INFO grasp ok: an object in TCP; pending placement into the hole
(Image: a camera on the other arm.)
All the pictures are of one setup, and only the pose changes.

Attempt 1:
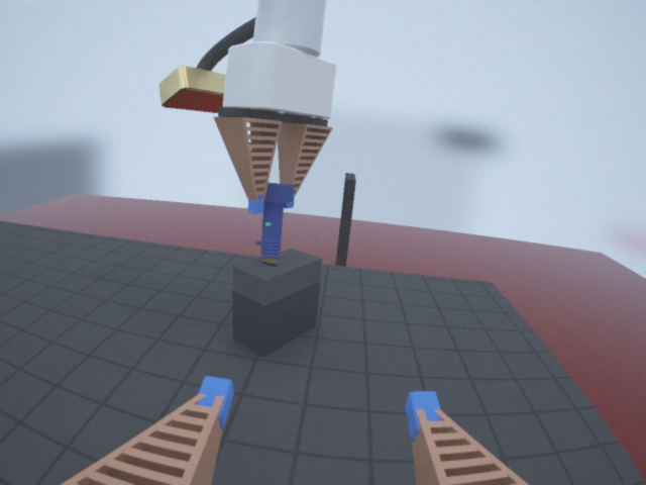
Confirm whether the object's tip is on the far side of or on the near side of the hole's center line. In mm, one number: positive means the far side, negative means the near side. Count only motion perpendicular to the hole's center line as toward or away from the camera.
0
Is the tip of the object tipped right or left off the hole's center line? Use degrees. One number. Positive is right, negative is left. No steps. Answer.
0
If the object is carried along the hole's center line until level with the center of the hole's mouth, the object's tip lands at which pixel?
[269, 263]
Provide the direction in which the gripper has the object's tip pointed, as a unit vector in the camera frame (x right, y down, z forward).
[-0.09, 0.97, 0.21]

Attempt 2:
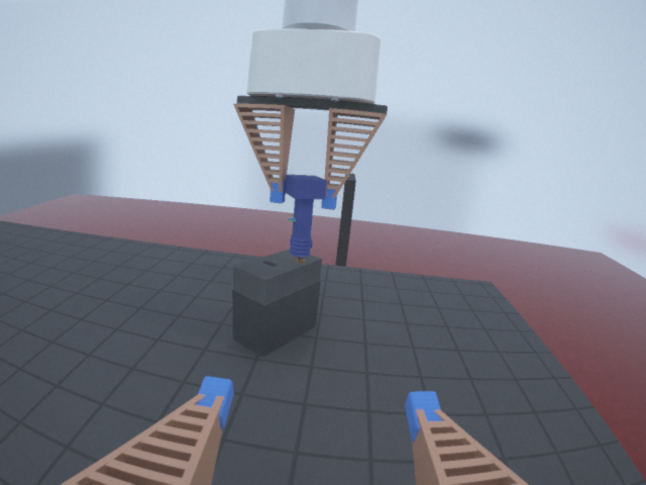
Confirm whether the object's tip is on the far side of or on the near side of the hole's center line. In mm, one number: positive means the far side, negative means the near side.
-19
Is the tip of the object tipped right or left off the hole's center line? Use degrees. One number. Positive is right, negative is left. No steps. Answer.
0
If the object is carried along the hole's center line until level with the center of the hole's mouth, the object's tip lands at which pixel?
[298, 275]
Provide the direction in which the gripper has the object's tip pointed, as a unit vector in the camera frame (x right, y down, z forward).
[-0.09, 0.95, 0.29]

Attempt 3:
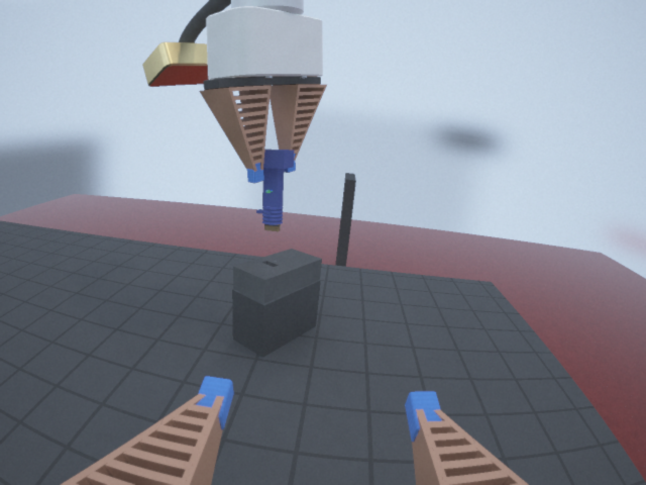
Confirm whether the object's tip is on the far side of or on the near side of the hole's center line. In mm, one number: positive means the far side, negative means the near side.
0
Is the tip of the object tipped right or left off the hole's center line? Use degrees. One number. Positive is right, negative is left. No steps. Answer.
+2
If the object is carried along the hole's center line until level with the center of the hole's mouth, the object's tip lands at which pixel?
[270, 263]
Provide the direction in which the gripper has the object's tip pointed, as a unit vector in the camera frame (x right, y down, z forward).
[-0.04, 0.96, 0.27]

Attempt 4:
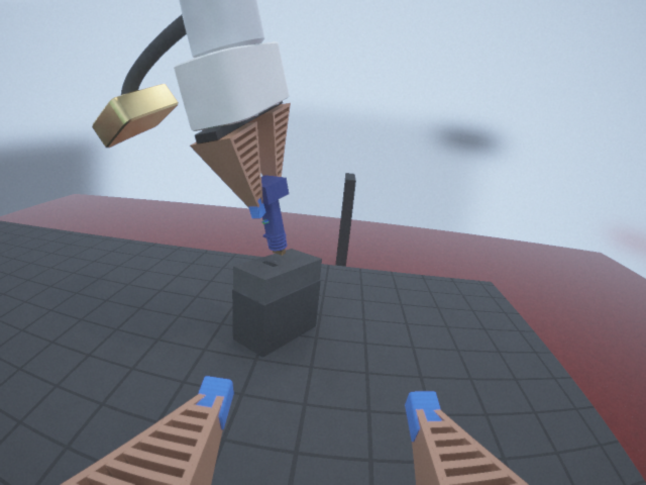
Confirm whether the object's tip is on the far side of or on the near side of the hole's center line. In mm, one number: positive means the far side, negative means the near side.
+9
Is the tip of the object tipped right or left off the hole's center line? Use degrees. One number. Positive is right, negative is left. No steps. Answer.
+13
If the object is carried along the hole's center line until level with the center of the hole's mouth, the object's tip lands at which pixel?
[278, 260]
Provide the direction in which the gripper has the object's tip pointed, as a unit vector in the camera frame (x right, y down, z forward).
[0.13, 0.88, 0.46]

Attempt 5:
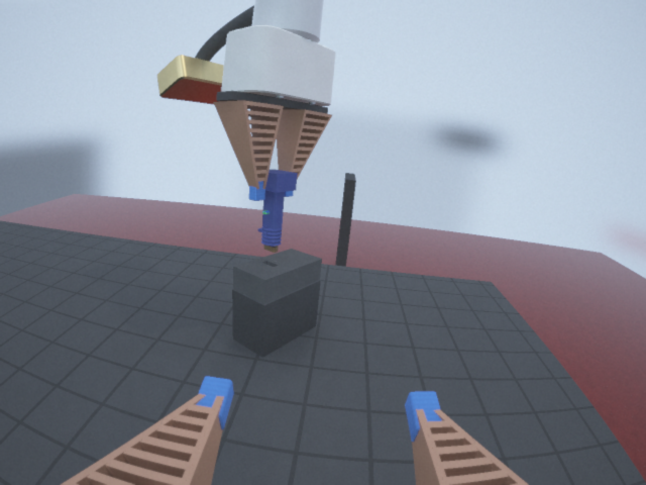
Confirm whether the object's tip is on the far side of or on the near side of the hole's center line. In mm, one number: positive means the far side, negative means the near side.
0
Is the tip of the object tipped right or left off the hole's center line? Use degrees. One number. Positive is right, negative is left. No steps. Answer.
0
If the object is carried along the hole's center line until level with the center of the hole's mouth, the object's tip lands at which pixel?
[270, 263]
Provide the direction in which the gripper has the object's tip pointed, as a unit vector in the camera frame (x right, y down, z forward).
[-0.09, 0.95, 0.29]

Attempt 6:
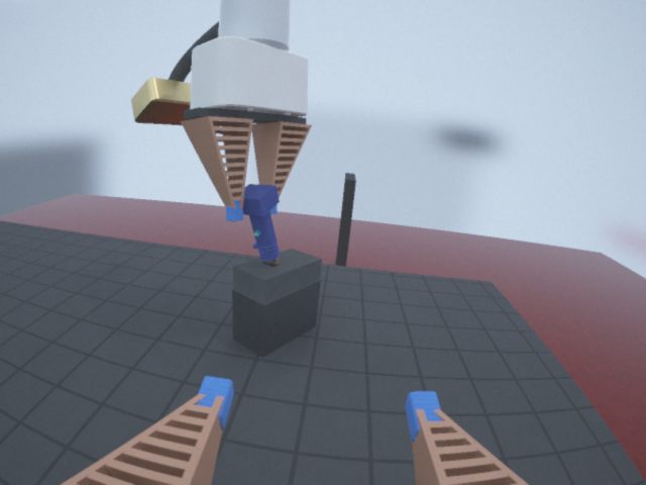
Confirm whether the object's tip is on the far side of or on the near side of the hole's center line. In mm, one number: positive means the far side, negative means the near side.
-1
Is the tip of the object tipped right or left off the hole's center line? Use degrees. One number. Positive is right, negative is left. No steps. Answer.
+15
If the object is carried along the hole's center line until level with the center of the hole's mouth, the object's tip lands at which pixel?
[271, 264]
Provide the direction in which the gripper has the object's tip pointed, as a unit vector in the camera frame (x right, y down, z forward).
[0.14, 0.83, 0.54]

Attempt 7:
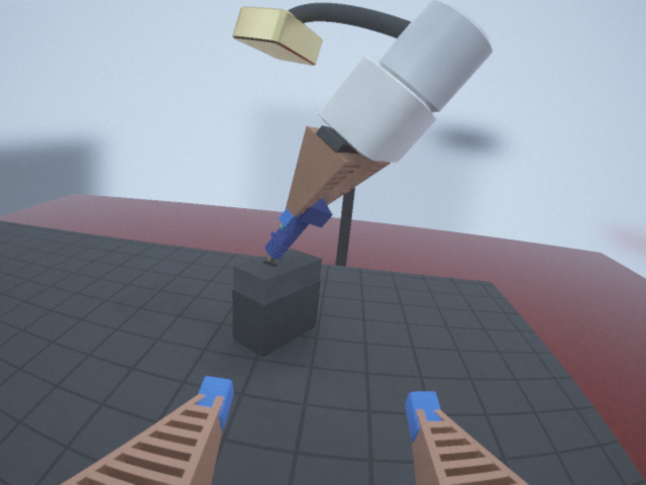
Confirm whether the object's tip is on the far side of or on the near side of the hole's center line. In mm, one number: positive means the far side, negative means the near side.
-1
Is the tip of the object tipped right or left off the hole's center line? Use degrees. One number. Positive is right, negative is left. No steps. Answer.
-30
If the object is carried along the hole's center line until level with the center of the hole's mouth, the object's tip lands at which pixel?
[268, 264]
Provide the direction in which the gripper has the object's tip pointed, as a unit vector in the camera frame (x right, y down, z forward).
[-0.60, 0.67, 0.45]

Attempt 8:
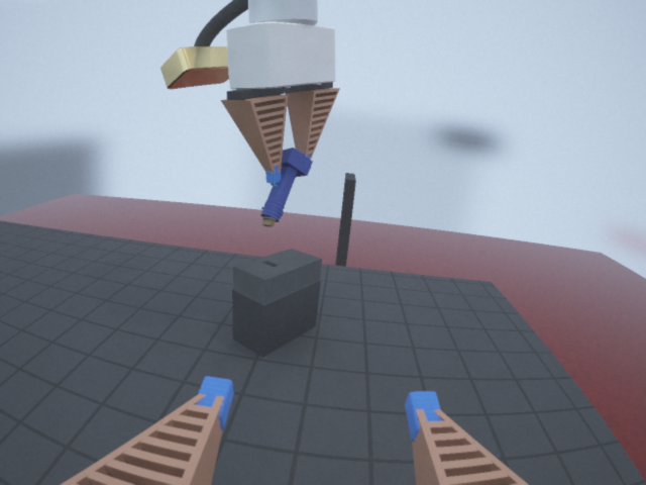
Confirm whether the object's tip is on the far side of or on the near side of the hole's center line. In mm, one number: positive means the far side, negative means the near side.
0
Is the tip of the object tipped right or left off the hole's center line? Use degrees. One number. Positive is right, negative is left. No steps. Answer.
-17
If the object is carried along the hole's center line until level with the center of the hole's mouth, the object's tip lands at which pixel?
[265, 263]
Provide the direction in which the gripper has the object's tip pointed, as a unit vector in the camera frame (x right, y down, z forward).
[-0.32, 0.93, -0.20]
